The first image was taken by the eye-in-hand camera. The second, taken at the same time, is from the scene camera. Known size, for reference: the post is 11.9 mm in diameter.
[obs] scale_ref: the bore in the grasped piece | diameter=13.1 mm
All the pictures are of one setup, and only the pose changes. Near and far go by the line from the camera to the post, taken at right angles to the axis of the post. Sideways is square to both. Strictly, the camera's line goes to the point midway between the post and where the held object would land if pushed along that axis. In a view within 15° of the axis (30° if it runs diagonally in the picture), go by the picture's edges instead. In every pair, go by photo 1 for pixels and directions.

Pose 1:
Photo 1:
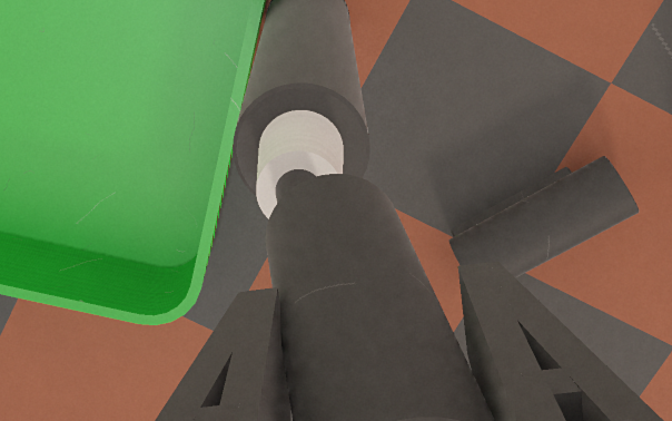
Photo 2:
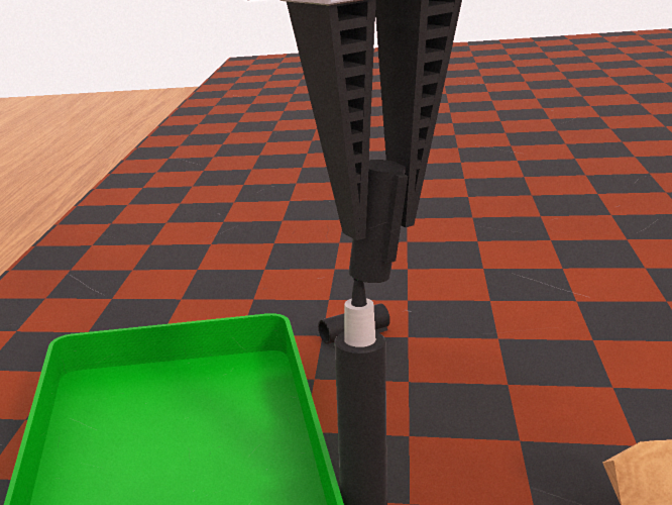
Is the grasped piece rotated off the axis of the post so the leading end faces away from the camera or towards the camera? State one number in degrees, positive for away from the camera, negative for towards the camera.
-3

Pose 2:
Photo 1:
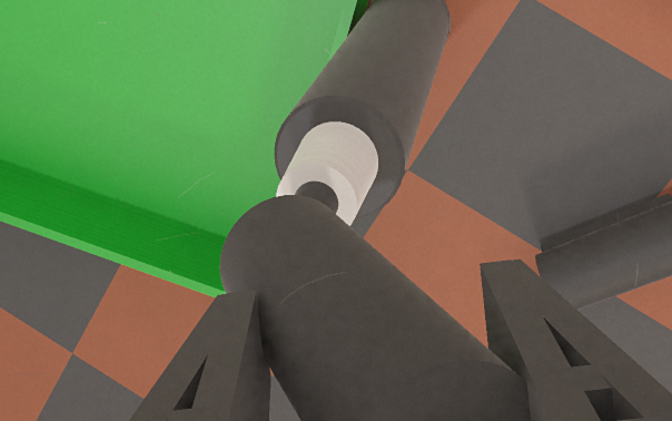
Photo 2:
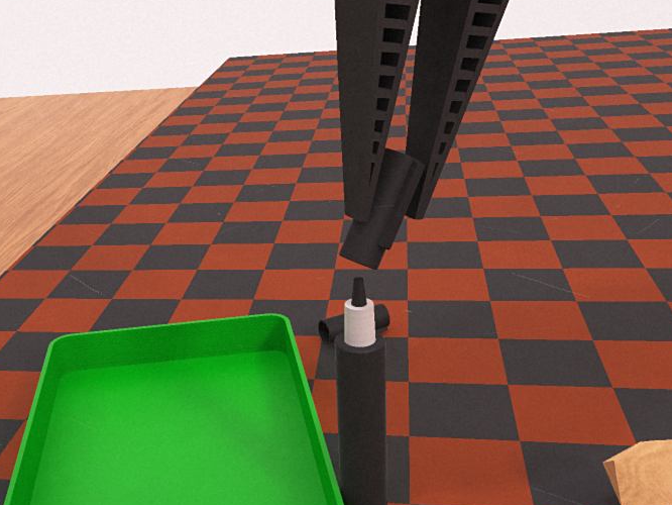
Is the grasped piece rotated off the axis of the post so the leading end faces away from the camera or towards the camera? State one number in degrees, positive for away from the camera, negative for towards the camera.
20

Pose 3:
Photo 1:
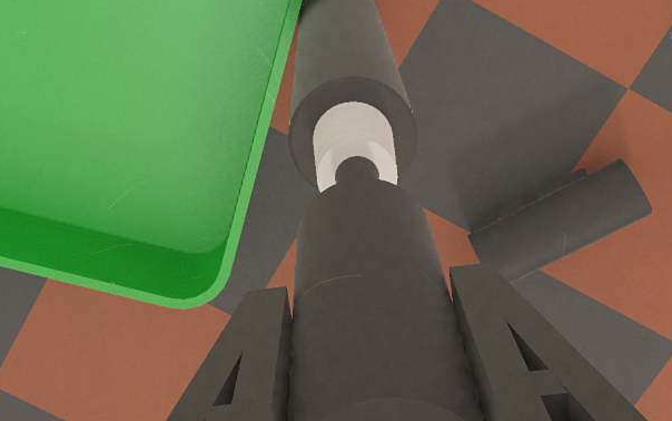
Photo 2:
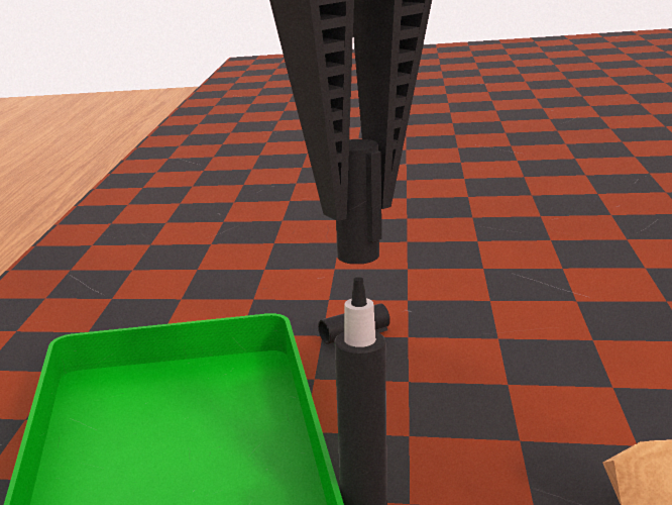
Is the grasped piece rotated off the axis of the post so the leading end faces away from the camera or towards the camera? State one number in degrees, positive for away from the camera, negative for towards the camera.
0

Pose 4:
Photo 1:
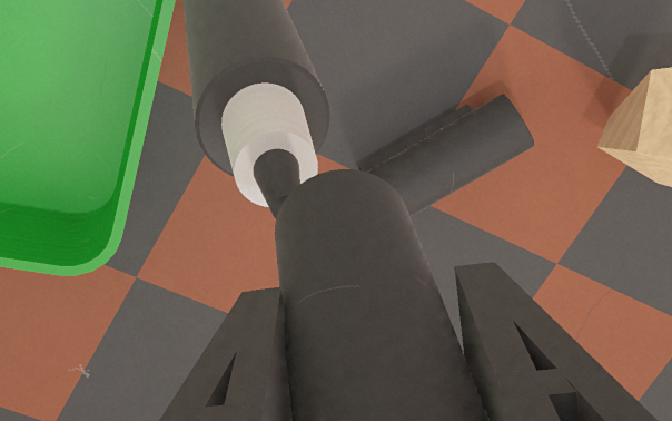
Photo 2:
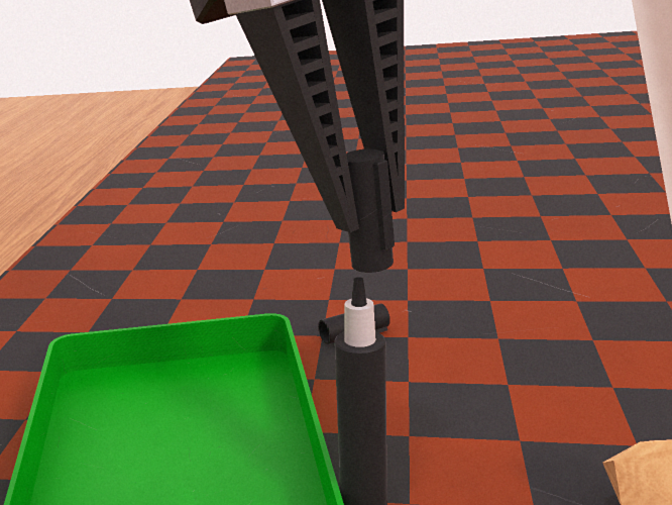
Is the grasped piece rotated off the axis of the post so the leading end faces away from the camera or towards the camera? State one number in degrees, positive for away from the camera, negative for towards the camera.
3

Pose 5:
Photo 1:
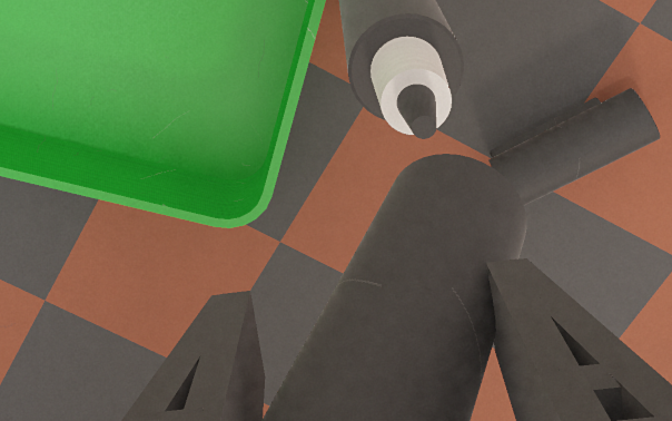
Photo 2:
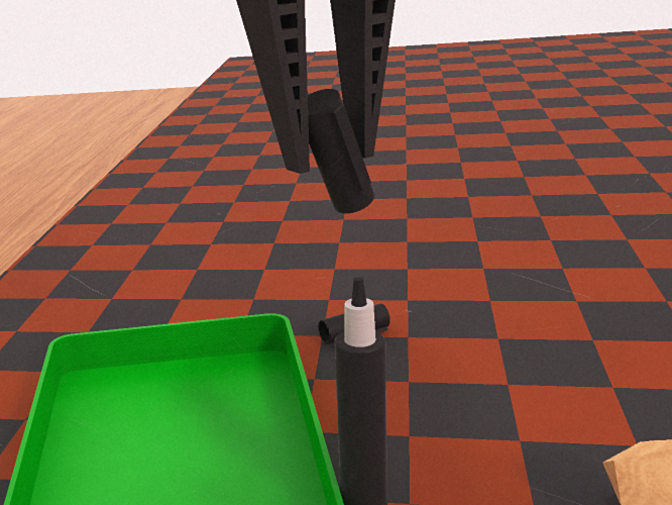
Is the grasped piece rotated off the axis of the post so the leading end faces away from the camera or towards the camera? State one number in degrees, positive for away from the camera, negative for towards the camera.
0

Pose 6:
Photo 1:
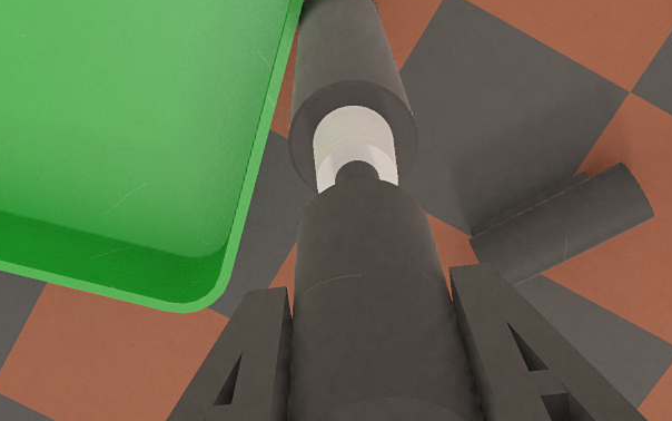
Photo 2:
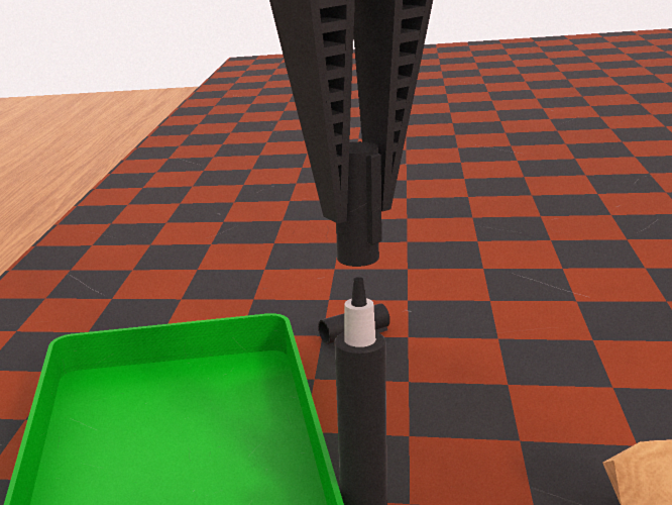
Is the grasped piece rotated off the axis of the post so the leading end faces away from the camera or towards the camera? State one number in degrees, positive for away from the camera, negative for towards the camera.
0
